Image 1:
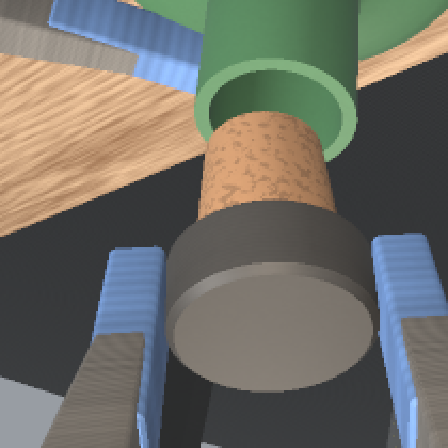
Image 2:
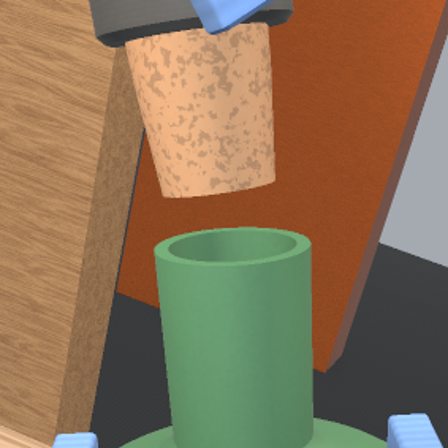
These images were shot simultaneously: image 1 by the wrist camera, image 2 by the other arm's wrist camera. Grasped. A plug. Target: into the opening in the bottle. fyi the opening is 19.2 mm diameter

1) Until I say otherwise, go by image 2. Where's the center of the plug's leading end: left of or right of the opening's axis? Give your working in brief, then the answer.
Tip at [219, 187], opening at [232, 245]
Gap along the axis ≈ 8.6 mm
Pushed straight in, it lands at [222, 248]
Its miss has a component of 9.8 px left
Scale that way ≈ 6.76 px/mm
Offset = 9.8 / 6.76 = 1.4 mm
=> left
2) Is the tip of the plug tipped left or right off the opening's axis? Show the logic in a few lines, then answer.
Tip at [219, 187]
20 mm back along its center line: [195, 29]
If it were straight, that would be at [208, 28]
The difference has a component of 13.1 px left
At about 7.62 px/mm, that's 13.1 / 7.62 = 1.7 mm
Its back end leans asin(1.7 / 20) = 5° that way, so its tip points right
=> right
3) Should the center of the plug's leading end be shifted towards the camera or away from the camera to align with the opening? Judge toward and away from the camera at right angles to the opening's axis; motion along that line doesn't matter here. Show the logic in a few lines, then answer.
Image 2: tip at [219, 187], opening at [232, 245]
Image 1: tip at [264, 154], opening at [275, 118]
Let g be the gap along the axis, d the offset away from image 2's camera, and s the offset to the right in image 2
s ≈ -1.5 mm
In image 2 it looks 8.0 mm out along the axis: 0.97 g + 0.23 d = 8.0
In image 1 it looks -1.2 mm across the axis (right is positive): 0.96 d - 0.26 s = -1.2
Solving: g = 8.6 mm, d = -1.7 mm
=> away
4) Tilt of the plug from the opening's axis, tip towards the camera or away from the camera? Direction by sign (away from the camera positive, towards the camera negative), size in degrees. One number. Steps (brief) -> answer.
If it were straight, the plug would be seen about 80° from end-on
It's seen about 84° from end-on
Its back end leans 84 - 80 = 4° away from the camera, so its tip points towards the camera
=> -4
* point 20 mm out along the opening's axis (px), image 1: [267, 229]
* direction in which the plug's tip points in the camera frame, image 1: [-0.07, -0.80, 0.59]
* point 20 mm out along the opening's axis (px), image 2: [223, 98]
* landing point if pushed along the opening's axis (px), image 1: [267, 109]
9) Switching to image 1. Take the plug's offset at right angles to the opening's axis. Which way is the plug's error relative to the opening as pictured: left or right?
Left
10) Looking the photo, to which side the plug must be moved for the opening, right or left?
Right
